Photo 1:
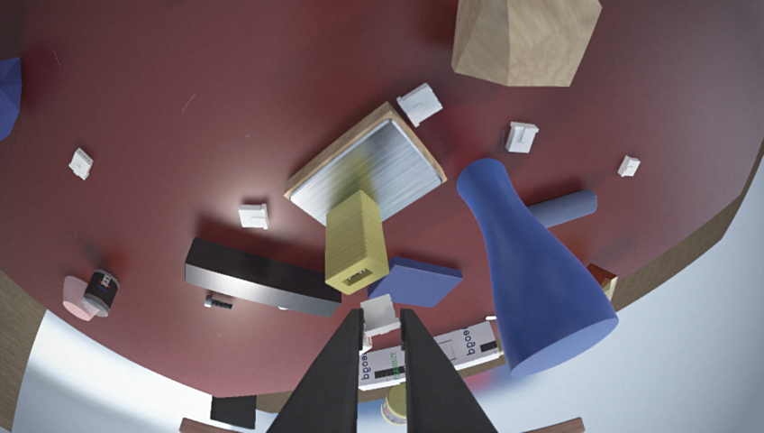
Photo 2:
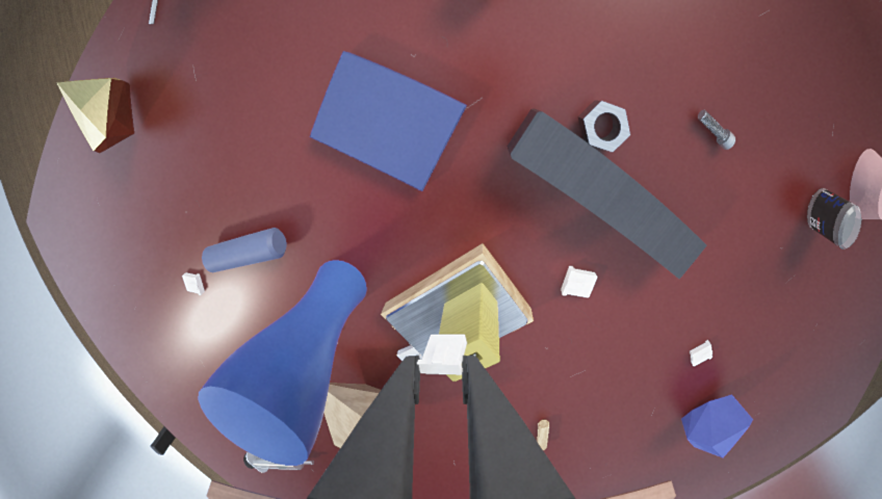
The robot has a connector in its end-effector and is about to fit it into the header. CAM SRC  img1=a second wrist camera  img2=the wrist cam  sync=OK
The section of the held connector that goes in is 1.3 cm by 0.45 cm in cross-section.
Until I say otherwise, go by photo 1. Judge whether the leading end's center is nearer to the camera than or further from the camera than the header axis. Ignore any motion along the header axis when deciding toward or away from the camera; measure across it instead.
Further

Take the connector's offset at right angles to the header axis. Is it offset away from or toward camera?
Away

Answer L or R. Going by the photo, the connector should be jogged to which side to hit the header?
L

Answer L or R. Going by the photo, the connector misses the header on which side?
R

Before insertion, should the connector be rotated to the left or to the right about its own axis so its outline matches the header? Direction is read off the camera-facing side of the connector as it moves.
Left

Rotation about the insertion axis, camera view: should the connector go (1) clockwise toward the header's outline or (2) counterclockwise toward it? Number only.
2

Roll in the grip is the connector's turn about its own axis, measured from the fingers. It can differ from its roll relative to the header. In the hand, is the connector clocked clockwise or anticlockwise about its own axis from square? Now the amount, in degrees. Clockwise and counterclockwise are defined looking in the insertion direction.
Anticlockwise, 13°

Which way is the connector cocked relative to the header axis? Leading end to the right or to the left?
Left

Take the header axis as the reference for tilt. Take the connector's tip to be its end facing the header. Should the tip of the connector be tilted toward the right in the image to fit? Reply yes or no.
yes
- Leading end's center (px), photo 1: (375, 300)
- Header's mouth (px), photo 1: (357, 277)
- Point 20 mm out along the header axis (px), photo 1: (360, 321)
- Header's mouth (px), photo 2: (466, 361)
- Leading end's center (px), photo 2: (448, 338)
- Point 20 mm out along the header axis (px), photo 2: (462, 400)
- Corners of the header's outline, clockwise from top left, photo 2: (449, 364), (476, 351), (483, 358), (456, 371)
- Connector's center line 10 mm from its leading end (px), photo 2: (442, 358)
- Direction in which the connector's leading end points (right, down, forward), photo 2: [0.23, -0.50, 0.84]
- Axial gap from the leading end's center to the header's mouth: 3.0 mm
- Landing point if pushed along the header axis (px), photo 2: (449, 333)
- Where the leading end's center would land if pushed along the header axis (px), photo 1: (374, 294)
